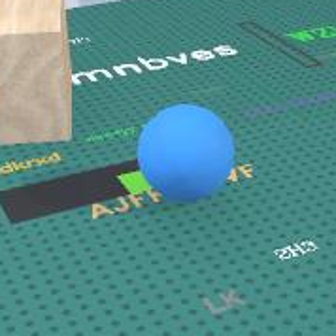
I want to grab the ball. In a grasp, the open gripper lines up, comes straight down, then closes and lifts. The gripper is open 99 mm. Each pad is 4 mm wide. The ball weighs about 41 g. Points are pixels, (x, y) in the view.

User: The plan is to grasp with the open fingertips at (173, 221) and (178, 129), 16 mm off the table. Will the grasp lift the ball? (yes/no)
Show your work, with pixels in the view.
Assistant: Way in: clear.
The fingers overlap it by 35 mm from their tips.
Width at the pads: 49 mm
Once gripped, the pads press on it about 10° from head-on.
Weight: about 41 g
Center of mass: (185, 153), 5 mm horizontally from the middle of where it's gripped
The pads can hold that.
Answer: yes
